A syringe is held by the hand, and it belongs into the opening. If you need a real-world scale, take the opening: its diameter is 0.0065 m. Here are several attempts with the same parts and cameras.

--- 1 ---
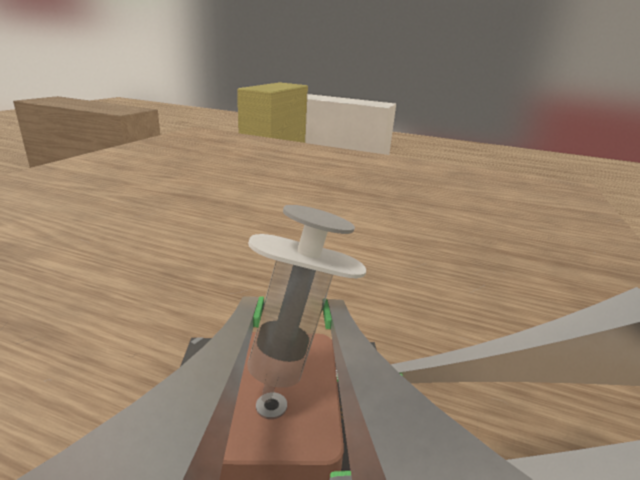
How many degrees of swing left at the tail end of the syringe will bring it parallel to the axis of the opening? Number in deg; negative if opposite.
14

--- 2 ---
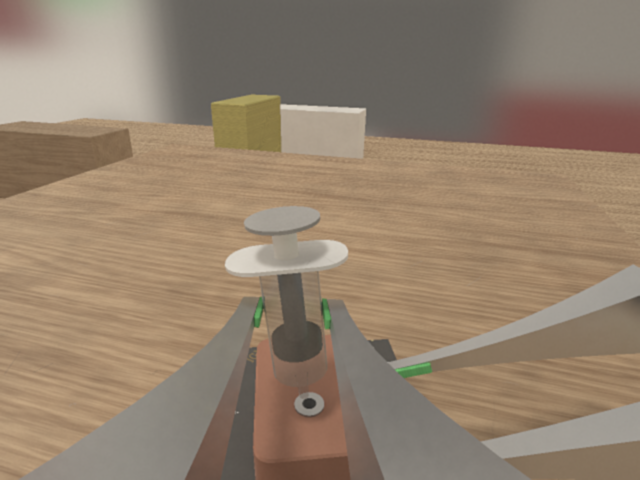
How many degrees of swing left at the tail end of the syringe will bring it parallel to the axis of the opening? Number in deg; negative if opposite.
-6

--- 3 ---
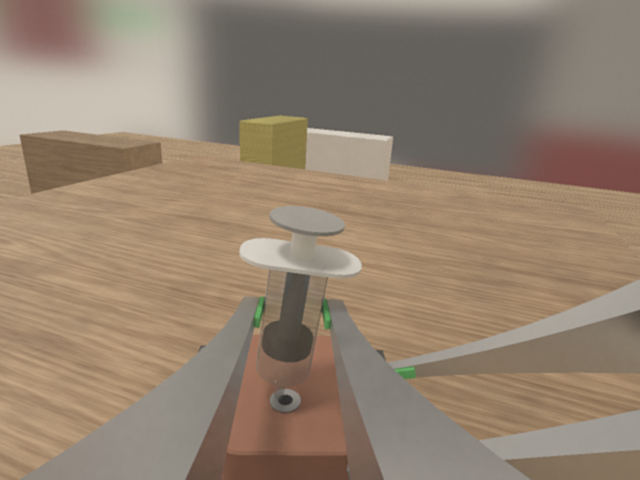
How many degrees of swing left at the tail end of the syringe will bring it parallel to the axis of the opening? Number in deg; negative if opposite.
6
